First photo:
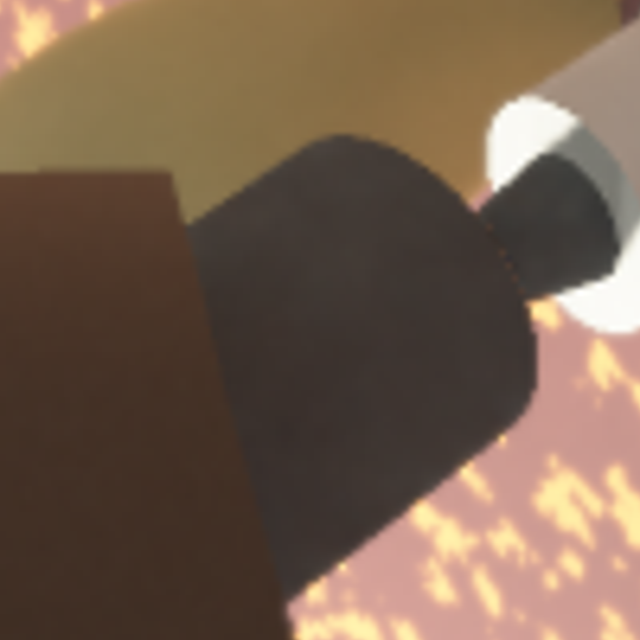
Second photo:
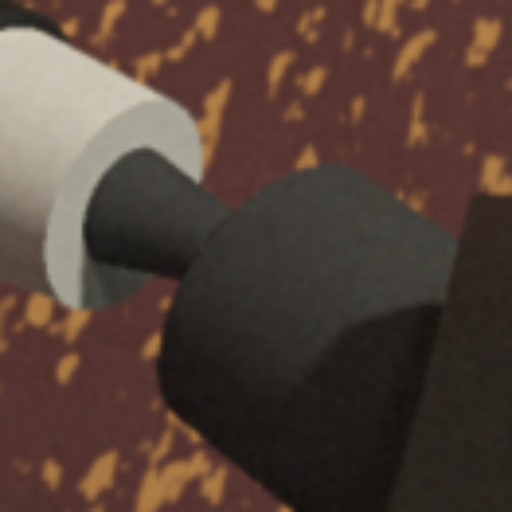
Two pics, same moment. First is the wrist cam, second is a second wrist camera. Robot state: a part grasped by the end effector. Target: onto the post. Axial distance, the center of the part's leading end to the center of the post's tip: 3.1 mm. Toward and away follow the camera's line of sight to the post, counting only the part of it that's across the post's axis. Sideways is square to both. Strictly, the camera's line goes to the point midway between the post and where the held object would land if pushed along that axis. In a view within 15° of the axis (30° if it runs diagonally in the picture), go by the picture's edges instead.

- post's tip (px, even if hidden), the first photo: [457, 283]
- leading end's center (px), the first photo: [408, 286]
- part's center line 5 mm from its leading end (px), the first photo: [336, 340]
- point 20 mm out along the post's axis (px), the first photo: [114, 474]
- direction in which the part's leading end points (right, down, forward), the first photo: [0.75, -0.39, 0.54]
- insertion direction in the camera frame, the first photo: [0.84, -0.35, 0.41]
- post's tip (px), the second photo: [223, 251]
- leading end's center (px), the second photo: [271, 293]
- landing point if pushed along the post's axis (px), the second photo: [228, 273]
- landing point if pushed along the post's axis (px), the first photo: [459, 258]

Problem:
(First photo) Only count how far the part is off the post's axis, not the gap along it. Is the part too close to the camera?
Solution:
Yes.

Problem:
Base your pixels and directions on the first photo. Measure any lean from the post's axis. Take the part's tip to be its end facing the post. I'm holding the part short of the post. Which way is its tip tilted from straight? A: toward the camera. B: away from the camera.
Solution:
B

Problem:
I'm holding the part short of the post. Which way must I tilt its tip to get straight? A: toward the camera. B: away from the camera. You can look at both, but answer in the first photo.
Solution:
A

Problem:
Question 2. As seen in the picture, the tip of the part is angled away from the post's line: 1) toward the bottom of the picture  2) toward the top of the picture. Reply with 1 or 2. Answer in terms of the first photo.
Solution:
2

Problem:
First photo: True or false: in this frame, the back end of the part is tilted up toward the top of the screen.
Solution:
False
